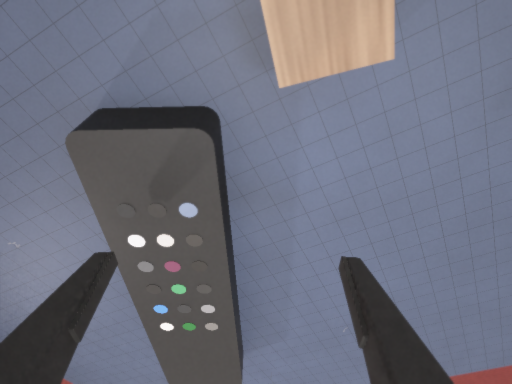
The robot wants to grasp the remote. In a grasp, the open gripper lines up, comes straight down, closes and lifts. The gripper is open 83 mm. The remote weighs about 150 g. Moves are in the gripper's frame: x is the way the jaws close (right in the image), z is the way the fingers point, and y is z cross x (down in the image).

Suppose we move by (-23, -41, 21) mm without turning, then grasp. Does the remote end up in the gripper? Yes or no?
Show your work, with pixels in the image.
Open fingertips: (45, 129) and (282, 133)
Their height above the table: 11 mm
Way in: clear.
The fingers overlap it by 9 mm from their tips.
Width at the pads: 49 mm
Once gripped, the pads press on it head-on.
Weight: about 150 g
Center of mass: (186, 287), 89 mm horizontally from the middle of where it's gripped
The pads can hold that.
Answer: Yes
